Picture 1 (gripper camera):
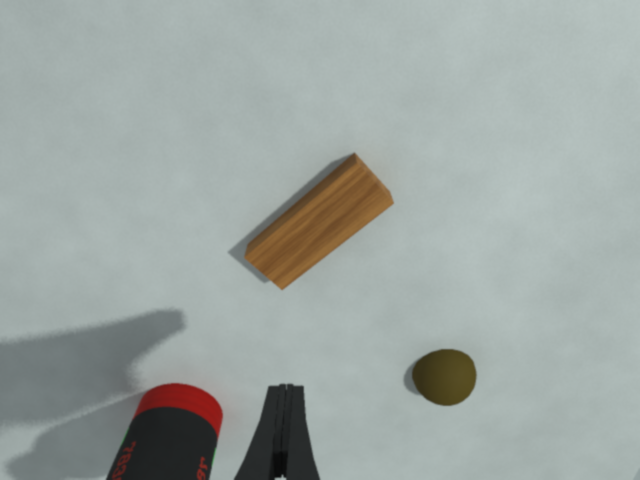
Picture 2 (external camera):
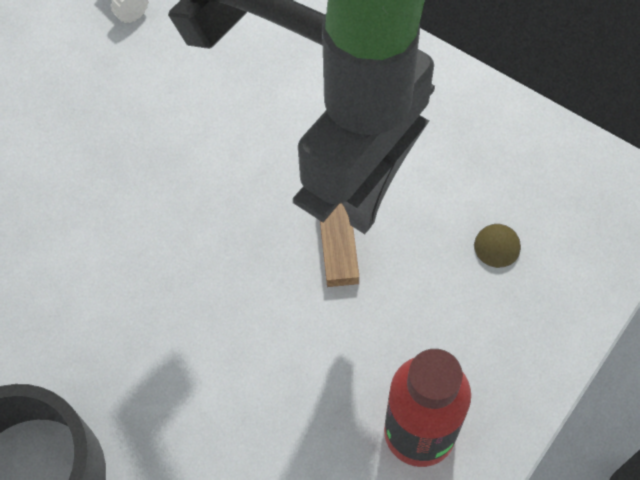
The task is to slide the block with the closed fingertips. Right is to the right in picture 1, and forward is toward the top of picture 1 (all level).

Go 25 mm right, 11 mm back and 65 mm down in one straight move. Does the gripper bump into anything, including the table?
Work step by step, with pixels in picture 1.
Path of the gripper's tip: (287, 395) to (355, 295)
Height above the table: 71 mm to 6 mm
Nothing is in the way.
Answer: No.
